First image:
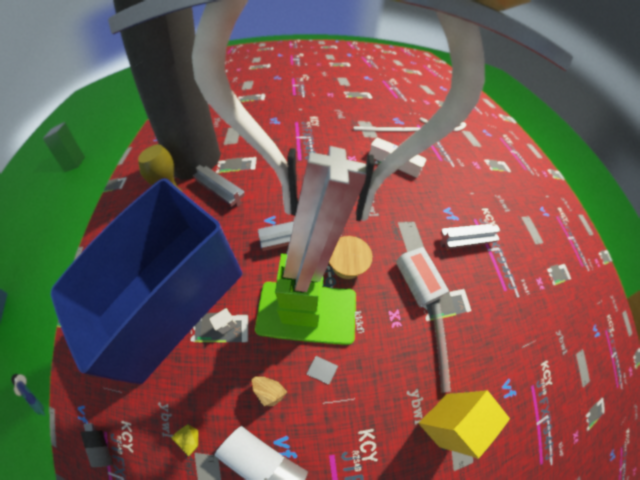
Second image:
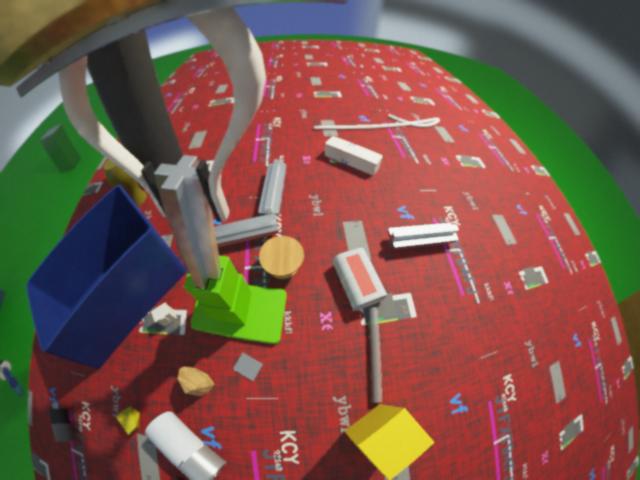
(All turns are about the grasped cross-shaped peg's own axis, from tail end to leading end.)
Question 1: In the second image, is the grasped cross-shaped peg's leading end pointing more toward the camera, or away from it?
away
